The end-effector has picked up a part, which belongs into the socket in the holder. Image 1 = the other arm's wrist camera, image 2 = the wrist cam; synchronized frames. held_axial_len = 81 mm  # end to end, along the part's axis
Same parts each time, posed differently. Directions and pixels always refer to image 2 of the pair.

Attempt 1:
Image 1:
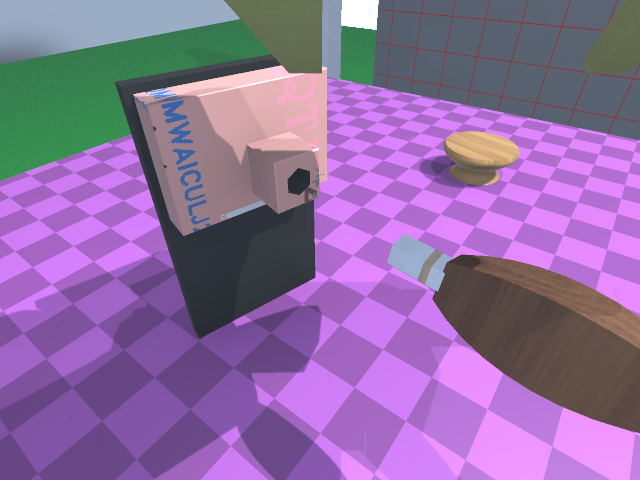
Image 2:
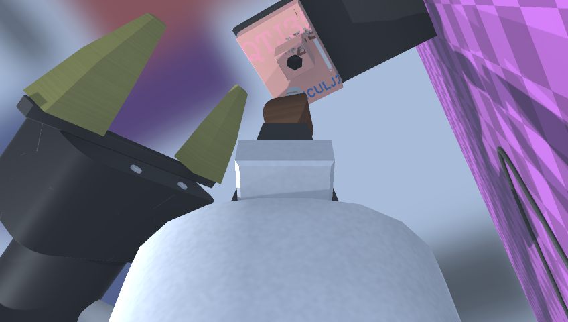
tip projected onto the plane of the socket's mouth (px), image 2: (294, 62)
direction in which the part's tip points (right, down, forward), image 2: [0.09, -0.43, 0.90]
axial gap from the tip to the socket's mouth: 40.8 mm

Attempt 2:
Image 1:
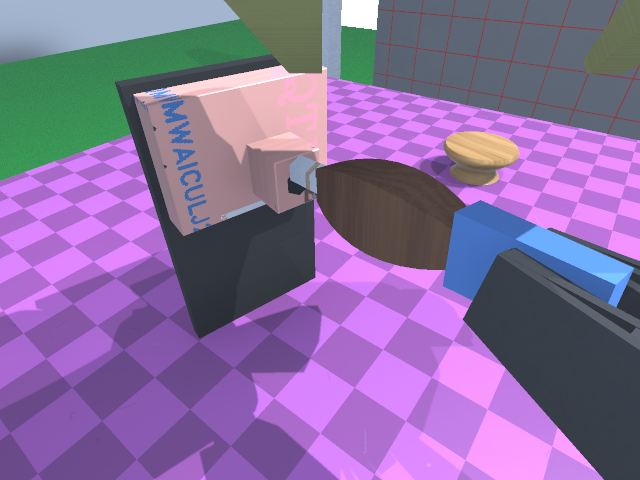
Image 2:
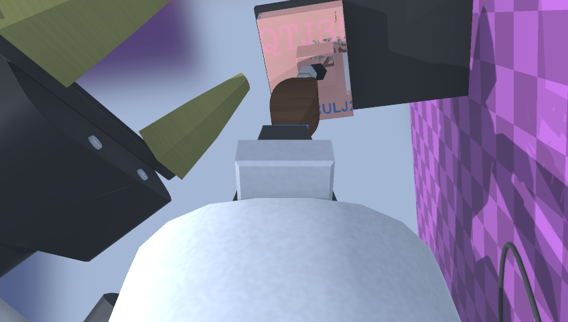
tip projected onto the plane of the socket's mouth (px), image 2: (307, 73)
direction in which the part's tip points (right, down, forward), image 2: [0.18, -0.56, 0.81]
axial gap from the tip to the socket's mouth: 0.6 mm

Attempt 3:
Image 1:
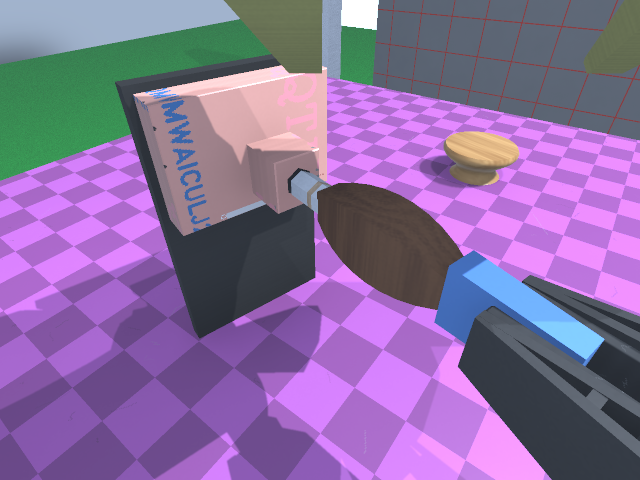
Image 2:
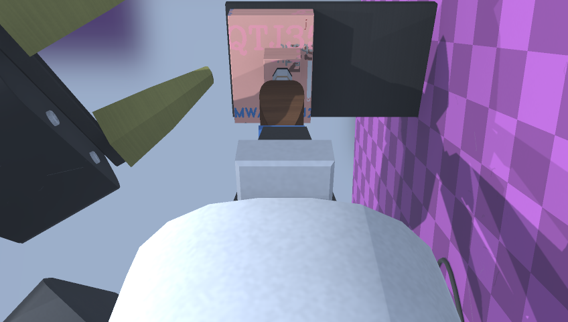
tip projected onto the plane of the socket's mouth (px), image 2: (282, 75)
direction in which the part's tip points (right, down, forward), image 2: [0.00, -0.54, 0.84]
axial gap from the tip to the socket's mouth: 1.3 mm

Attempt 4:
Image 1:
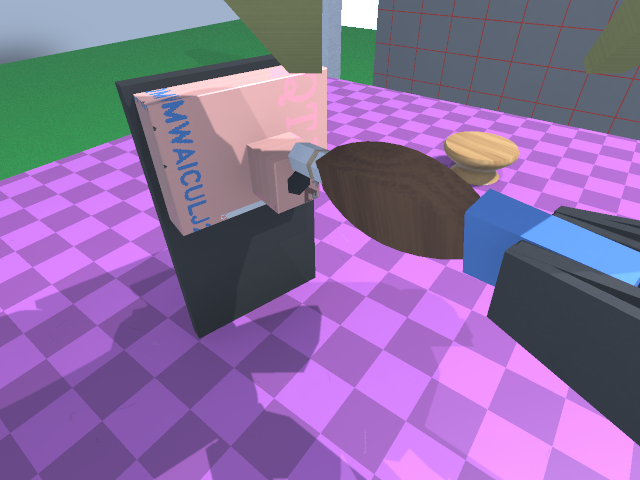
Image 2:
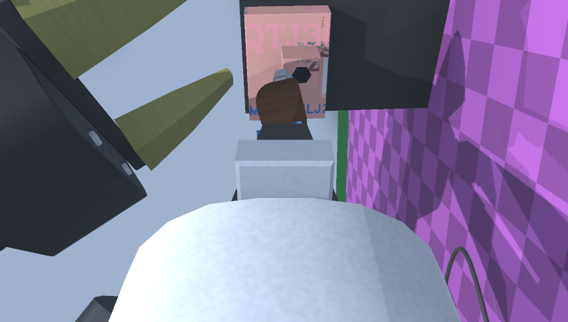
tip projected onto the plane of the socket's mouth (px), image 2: (282, 75)
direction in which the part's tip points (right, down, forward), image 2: [0.00, -0.54, 0.84]
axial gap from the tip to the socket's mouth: 1.1 mm
